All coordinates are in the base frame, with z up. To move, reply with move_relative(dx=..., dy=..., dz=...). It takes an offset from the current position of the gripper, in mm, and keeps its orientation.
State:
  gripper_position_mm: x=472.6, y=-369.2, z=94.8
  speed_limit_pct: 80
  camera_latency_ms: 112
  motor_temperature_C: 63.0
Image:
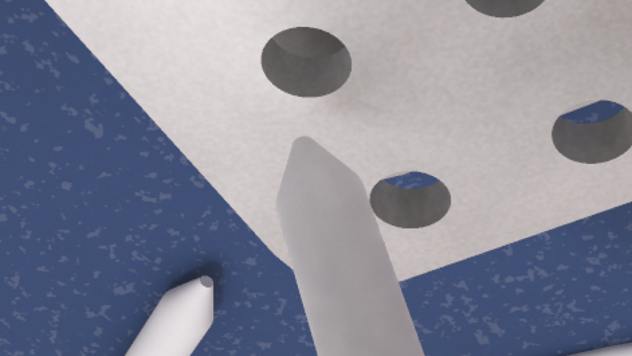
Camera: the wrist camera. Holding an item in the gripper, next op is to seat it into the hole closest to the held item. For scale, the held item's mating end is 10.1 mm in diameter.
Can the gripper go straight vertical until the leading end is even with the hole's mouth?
move_relative(dx=0.0, dy=0.0, dz=-7.7)
